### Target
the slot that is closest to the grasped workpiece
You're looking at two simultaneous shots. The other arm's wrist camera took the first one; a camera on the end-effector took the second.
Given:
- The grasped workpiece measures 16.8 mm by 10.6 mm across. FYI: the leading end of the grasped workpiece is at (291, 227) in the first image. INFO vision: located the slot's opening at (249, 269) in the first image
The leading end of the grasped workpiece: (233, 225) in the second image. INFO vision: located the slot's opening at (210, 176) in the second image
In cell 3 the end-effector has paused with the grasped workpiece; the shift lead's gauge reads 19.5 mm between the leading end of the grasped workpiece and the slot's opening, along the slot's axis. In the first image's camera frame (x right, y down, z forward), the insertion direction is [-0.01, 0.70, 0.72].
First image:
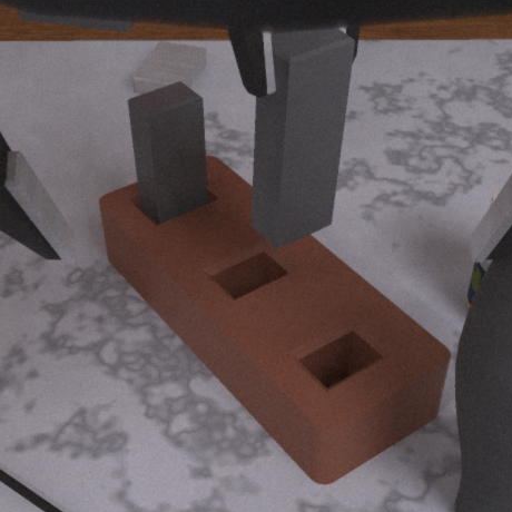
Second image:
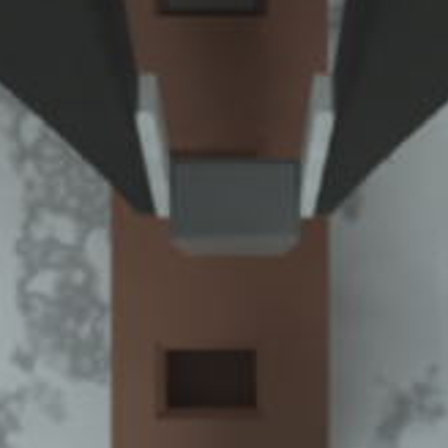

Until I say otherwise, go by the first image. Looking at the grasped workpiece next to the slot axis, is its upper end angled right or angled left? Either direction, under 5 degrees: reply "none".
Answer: none

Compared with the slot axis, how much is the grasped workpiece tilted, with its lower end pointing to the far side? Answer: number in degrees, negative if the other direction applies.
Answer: 3

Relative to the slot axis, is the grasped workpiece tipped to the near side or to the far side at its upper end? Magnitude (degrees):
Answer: 3 degrees to the near side

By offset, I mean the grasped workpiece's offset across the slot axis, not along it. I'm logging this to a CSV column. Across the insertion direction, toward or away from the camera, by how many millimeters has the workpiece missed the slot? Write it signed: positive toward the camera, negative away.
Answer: 6.7
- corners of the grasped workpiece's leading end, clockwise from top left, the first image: (255, 228), (304, 206), (326, 226), (277, 249)
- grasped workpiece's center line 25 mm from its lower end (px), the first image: (298, 142)
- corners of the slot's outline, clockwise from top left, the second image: (164, 147), (257, 147), (257, 206), (164, 206)
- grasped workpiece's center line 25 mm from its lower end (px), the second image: (234, 214)
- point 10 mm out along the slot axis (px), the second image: (209, 167)
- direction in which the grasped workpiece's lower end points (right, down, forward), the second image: [0.00, -0.02, 1.00]
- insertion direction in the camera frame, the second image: [0.00, 0.04, 1.00]
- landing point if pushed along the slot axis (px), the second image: (233, 238)
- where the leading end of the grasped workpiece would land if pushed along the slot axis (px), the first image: (289, 286)
